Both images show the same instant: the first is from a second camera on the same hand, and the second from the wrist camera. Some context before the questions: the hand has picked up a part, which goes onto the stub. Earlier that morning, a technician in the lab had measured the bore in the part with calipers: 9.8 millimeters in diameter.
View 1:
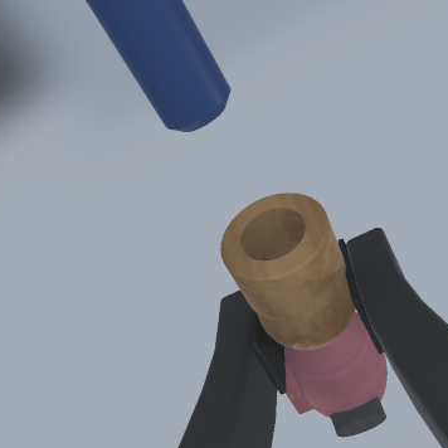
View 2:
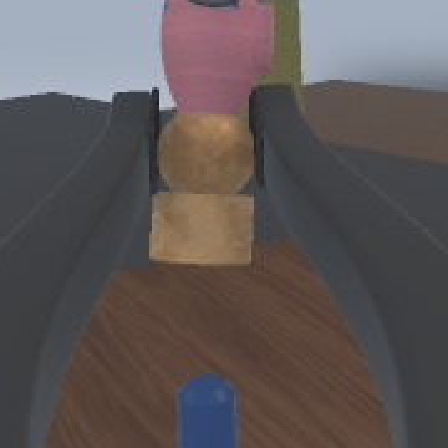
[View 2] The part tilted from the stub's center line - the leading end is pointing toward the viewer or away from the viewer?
Toward

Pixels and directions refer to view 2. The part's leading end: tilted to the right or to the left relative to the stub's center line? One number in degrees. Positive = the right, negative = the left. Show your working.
Leading end at [200, 260]
30 mm back along its center line: [210, 73]
If it were straight, that would be at [192, 73]
The difference has a component of 19.2 px to the right
At about 6.13 px/mm, that's 19.2 / 6.13 = 3.1 mm
Its tail end leans asin(3.1 / 30) = 6° that way, so its leading end points to the left
So: -6
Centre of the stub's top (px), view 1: [203, 116]
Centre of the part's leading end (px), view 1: [272, 233]
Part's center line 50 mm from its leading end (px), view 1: [352, 394]
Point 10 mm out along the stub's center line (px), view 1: [240, 180]
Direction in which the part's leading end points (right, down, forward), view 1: [-0.33, -0.56, -0.76]
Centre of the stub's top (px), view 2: [205, 382]
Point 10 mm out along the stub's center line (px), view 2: [202, 320]
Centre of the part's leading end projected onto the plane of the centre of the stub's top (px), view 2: [205, 382]
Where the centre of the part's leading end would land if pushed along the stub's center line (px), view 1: [203, 116]
